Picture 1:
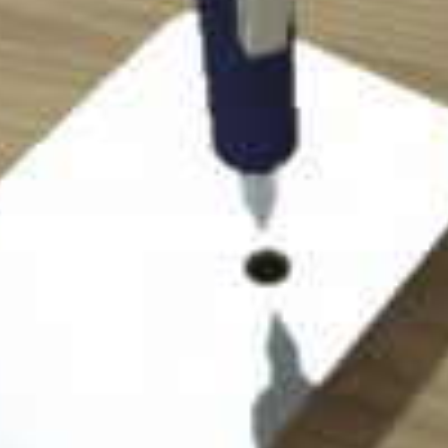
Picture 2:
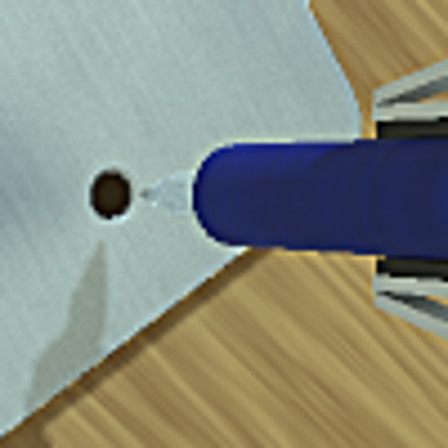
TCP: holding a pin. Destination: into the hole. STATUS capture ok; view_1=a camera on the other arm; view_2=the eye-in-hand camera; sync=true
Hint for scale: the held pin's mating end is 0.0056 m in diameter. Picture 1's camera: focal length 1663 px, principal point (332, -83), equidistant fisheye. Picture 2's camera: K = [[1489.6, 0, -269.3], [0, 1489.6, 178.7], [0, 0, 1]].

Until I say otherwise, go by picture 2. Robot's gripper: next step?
It's lined up and straight, so push it straight in.
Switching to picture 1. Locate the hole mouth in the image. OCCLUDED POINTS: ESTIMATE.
(267, 266)
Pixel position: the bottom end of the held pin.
(263, 234)
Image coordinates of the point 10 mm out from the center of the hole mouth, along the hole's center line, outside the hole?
(263, 222)
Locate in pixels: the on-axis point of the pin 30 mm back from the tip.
(251, 86)
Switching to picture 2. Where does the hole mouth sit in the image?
(114, 195)
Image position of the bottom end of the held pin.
(142, 193)
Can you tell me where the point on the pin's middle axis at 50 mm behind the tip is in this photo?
(427, 198)
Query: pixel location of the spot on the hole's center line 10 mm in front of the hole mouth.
(156, 196)
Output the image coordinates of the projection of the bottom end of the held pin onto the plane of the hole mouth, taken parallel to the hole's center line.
(113, 193)
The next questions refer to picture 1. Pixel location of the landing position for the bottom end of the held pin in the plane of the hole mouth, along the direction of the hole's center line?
(266, 265)
